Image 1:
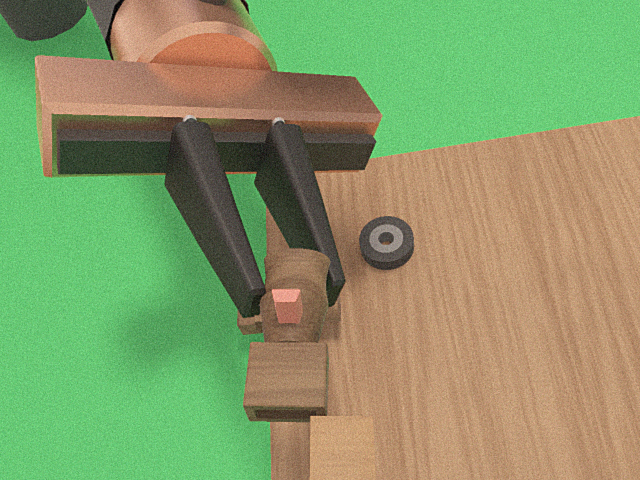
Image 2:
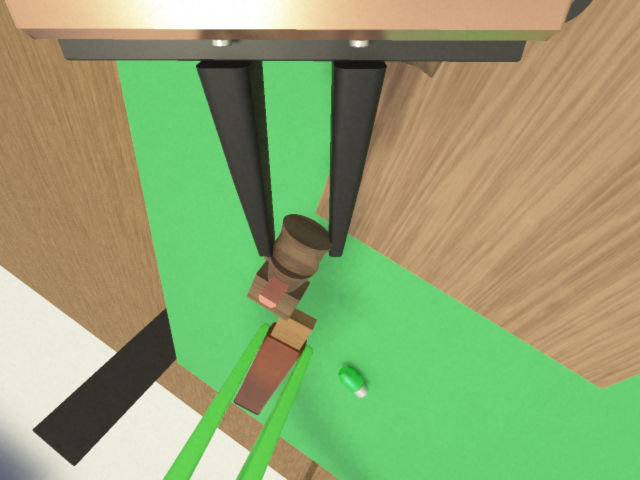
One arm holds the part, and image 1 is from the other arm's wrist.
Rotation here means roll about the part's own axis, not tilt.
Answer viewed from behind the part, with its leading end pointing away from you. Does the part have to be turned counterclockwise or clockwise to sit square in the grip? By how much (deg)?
Counterclockwise, 23 degrees

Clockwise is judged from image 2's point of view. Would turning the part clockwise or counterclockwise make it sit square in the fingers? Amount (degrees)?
Counterclockwise, 23 degrees

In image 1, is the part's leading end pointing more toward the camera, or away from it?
Toward

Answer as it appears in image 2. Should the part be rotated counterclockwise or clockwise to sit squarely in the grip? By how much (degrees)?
Counterclockwise, 23 degrees
